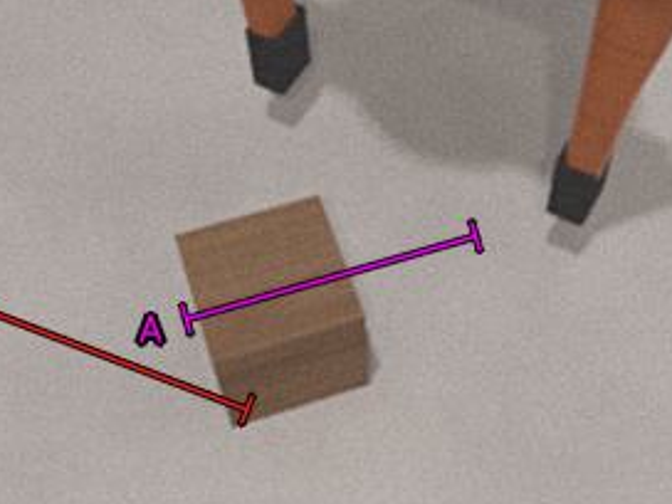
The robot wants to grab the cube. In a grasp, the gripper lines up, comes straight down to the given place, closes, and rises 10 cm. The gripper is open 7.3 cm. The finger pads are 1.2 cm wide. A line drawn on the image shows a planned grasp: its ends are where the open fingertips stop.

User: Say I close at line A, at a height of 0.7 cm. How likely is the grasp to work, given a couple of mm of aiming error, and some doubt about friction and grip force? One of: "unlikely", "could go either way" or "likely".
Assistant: likely
